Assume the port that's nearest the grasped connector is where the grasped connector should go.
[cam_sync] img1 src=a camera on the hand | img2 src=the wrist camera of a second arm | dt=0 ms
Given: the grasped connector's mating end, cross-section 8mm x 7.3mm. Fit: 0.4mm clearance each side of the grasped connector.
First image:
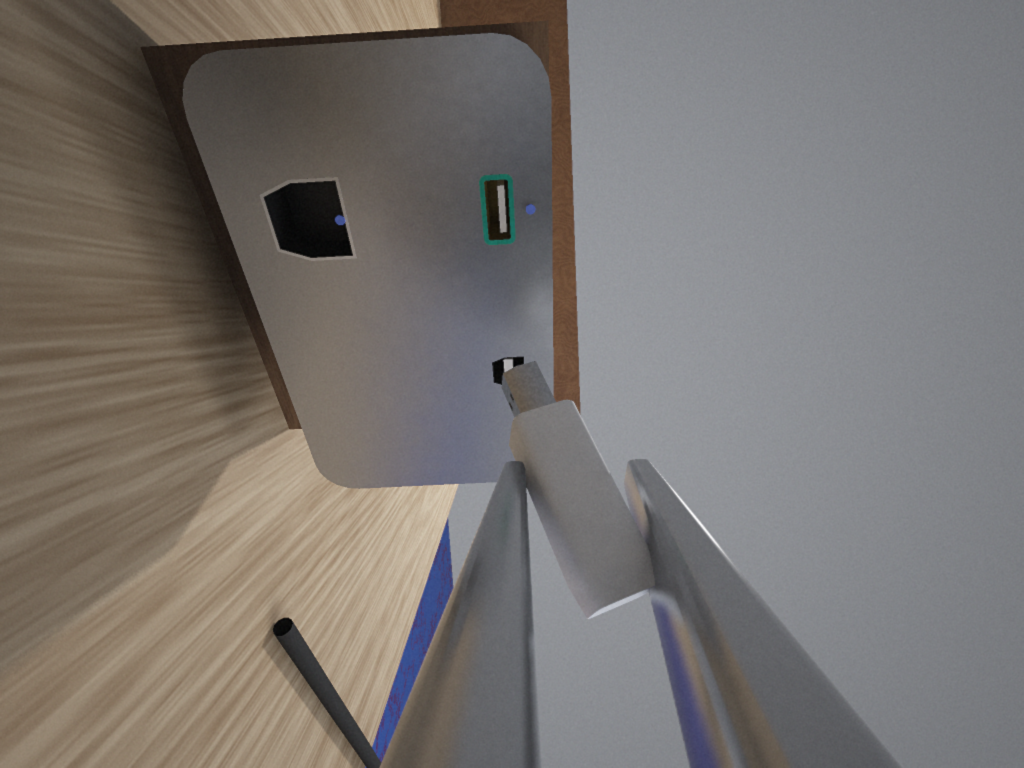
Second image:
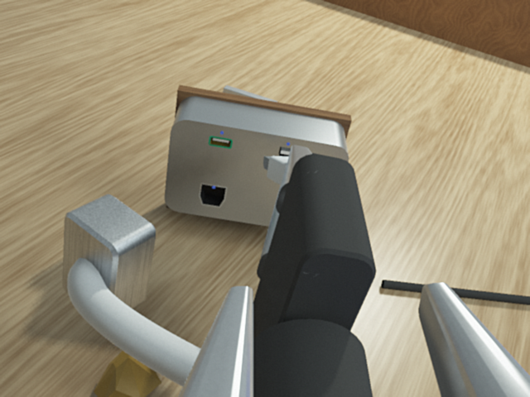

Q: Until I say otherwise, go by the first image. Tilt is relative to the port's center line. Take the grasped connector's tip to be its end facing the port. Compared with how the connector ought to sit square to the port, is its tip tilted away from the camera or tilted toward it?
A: Toward it

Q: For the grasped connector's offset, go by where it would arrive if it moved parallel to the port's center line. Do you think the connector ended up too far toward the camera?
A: Yes

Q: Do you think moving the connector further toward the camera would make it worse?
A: Yes

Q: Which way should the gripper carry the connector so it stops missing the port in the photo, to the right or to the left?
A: It should carry it to the left.

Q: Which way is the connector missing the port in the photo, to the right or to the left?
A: It's missing it to the right.

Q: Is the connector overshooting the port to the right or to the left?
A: right

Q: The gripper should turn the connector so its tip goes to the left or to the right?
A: So the tip goes to the right.

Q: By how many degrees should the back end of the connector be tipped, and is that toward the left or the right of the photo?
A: 19.8°, toward the left.
